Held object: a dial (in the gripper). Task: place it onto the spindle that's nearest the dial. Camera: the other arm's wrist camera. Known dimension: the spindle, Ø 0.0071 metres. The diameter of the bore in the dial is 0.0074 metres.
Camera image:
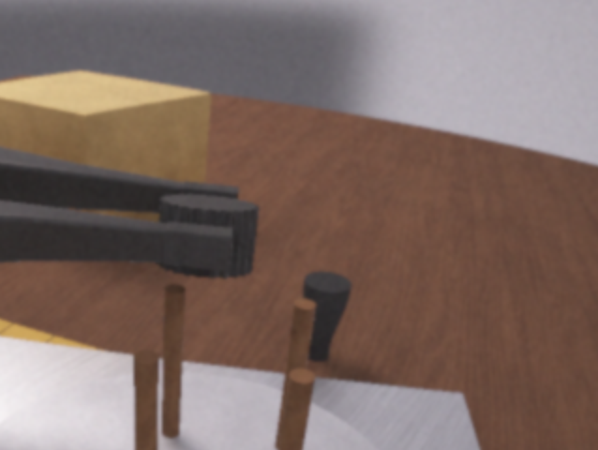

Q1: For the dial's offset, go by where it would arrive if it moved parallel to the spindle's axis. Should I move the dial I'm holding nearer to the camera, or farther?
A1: I should move it farther.
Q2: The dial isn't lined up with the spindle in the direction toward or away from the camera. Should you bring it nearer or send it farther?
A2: Farther
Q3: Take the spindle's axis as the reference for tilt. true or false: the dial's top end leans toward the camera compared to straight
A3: false
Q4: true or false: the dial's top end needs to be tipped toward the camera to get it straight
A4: true
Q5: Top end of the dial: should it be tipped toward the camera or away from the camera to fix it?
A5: toward
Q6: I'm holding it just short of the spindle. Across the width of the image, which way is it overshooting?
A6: To the right.
